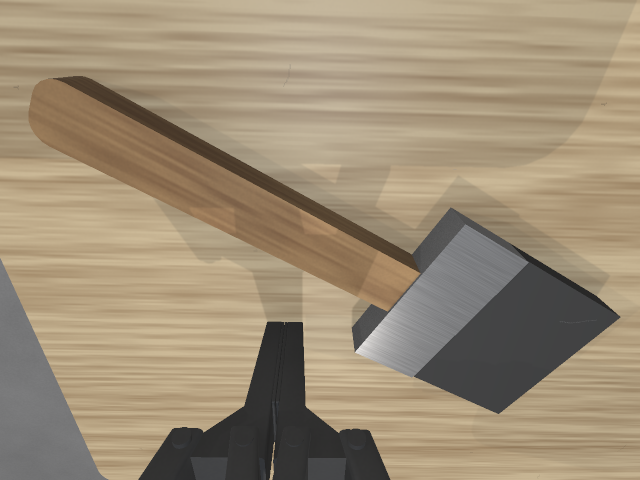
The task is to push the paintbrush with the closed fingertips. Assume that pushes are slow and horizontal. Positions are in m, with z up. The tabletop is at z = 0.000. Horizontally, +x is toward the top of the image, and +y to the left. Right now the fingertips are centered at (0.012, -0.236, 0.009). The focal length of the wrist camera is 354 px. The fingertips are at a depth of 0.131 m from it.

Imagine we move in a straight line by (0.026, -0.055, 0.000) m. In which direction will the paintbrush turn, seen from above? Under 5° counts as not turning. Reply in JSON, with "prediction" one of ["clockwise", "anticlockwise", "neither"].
{"prediction": "neither"}

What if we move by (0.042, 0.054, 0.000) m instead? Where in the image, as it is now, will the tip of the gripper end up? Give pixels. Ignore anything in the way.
(106, 239)

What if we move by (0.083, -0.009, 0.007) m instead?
(306, 105)
